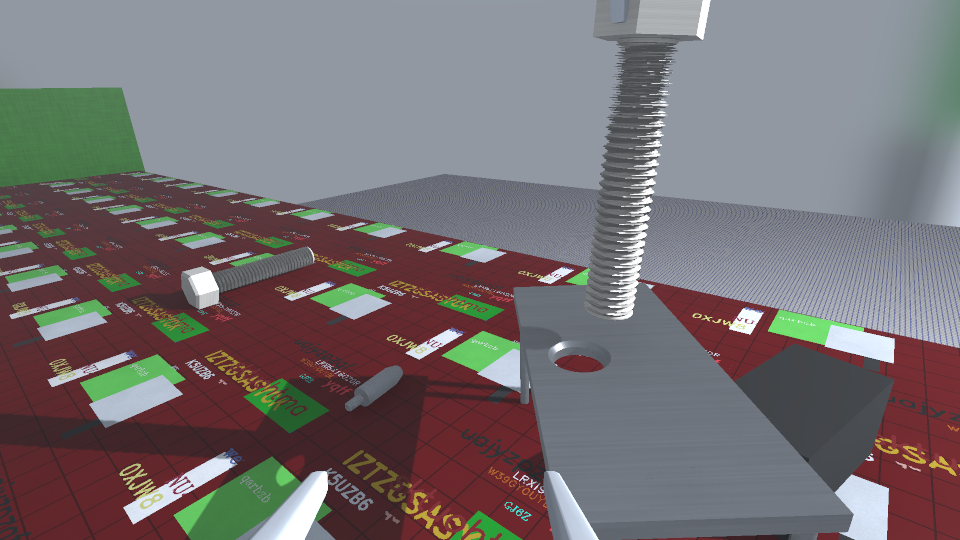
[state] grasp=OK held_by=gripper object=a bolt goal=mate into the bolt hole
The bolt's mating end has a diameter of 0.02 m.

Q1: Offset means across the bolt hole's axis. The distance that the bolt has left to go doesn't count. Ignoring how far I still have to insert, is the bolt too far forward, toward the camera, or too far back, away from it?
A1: It's too far back.
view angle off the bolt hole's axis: 60°
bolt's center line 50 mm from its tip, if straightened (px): (616, 186)
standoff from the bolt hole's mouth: 13.8 mm

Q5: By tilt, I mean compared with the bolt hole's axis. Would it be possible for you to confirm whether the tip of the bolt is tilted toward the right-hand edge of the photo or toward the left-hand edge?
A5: It is tilted toward the left-hand edge.

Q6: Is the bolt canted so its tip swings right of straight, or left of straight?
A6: Left
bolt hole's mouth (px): (579, 355)
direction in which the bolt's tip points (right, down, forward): [-0.03, 0.92, 0.38]
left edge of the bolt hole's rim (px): (553, 352)
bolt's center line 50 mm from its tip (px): (626, 187)
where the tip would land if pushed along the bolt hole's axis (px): (605, 340)

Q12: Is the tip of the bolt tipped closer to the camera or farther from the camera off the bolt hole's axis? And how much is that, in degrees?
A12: farther, 1°
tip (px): (608, 310)
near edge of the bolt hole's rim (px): (577, 369)
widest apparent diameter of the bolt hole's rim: 53 px
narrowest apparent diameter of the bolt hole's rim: 26 px
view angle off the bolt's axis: 64°
